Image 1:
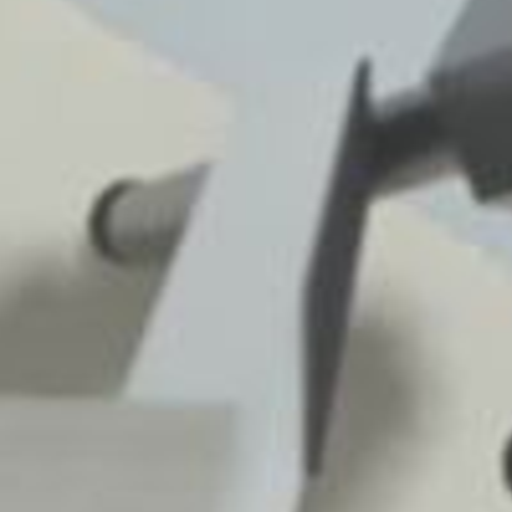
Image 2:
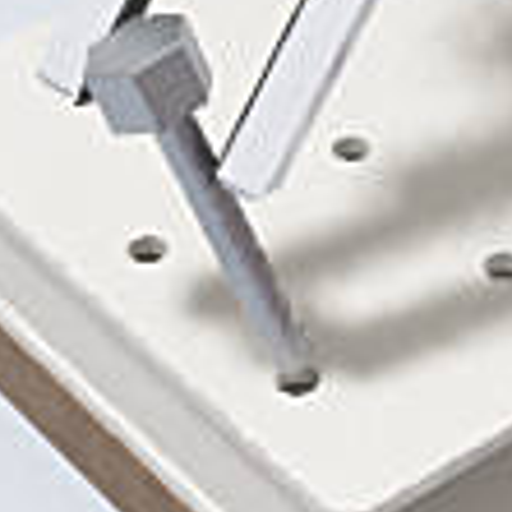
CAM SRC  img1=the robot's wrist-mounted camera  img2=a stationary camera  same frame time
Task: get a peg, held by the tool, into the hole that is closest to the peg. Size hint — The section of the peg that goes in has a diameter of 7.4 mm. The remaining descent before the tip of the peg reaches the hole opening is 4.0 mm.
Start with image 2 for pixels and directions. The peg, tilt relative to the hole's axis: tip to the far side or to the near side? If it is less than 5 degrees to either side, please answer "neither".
Near side
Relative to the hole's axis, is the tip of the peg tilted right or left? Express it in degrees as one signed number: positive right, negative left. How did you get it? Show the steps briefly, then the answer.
Tip at [293, 357]
50 mm back along its center line: [171, 118]
If it were straight, that would be at [284, 117]
The difference has a component of 114.5 px left
At about 6.52 px/mm, that's 114.5 / 6.52 = 17.6 mm
Its rear end leans asin(17.6 / 50) = 21° that way, so its tip points right
So: +21
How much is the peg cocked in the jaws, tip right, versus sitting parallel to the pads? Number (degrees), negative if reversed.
+39
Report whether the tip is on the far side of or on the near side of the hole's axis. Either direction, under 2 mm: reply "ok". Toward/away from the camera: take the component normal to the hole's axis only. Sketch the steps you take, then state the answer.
Tip at [293, 357], hole at [296, 380]
Gap along the axis ≈ 4.0 mm
Pushed straight in, it lands at [294, 375]
Its miss has a component of 4.8 px to the far side
Scale that way ≈ 4.12 px/mm
Offset = 4.8 / 4.12 = 1.2 mm
So: ok
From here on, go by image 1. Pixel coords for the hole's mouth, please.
[130, 221]
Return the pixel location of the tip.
[146, 226]
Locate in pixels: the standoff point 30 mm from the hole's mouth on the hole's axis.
[188, 172]
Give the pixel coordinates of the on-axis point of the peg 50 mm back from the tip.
[500, 109]
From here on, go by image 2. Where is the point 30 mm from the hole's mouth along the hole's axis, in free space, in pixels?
[292, 242]
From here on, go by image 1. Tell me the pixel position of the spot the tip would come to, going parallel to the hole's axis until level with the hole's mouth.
[139, 232]
